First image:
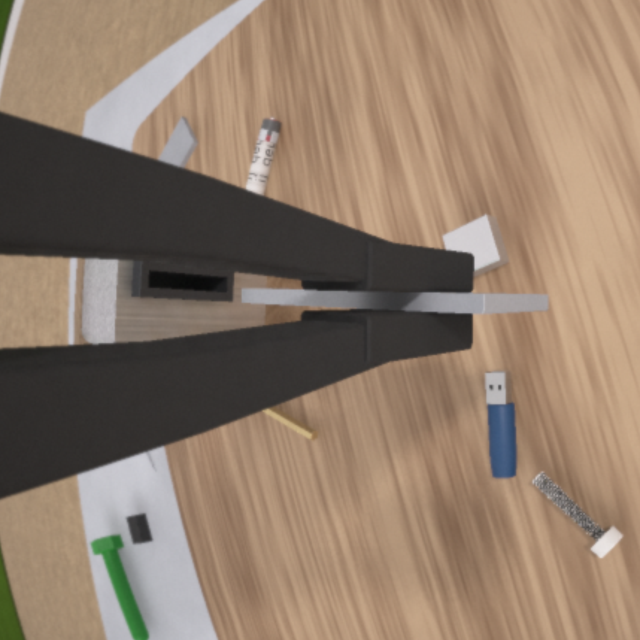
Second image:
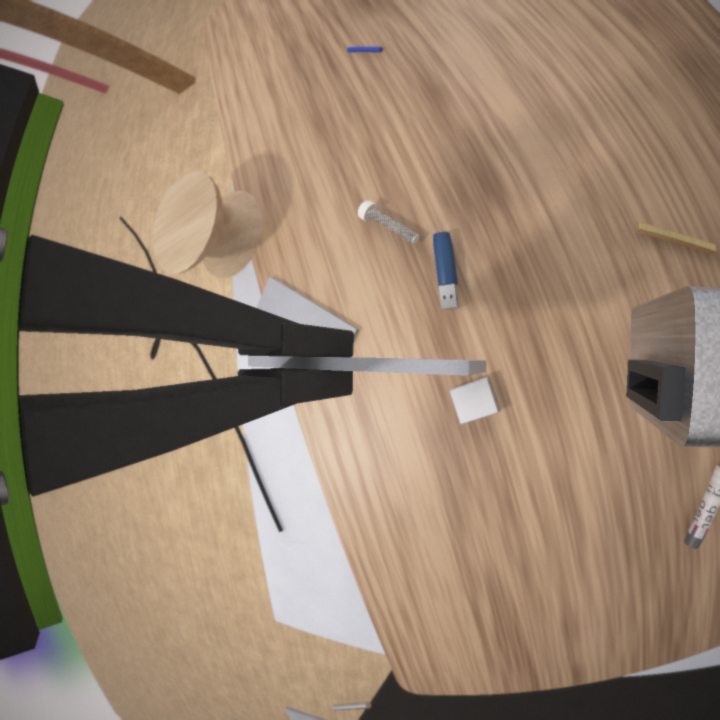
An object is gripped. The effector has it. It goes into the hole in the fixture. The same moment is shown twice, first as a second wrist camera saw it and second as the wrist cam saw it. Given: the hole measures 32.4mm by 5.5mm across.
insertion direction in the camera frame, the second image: [0.89, 0.02, -0.45]
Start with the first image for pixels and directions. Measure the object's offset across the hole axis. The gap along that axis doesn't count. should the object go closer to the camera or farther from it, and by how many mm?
closer to the camera, 3 mm
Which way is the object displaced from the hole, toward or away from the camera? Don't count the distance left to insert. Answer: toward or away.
away
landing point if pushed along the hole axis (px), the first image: (196, 292)
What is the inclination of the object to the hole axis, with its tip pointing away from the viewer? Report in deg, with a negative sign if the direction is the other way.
0
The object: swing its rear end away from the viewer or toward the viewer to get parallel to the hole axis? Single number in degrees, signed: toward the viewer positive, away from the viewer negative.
0
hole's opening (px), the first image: (189, 282)
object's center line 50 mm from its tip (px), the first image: (428, 300)
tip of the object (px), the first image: (283, 295)
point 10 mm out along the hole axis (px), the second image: (607, 384)
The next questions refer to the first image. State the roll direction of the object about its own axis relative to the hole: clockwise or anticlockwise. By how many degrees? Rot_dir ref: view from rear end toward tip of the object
anticlockwise, 3 deg
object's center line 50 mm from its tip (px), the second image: (329, 362)
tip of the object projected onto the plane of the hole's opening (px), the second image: (639, 371)
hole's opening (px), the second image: (641, 384)
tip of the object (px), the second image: (479, 366)
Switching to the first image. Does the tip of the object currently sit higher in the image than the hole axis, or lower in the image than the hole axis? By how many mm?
lower, 4 mm
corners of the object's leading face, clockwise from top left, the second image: (469, 360), (486, 360), (486, 371), (468, 375)
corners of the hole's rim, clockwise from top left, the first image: (149, 270), (227, 277), (227, 292), (148, 287)
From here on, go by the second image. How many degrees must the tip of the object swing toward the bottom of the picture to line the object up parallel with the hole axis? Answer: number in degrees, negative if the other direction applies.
0
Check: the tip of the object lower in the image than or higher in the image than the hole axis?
higher
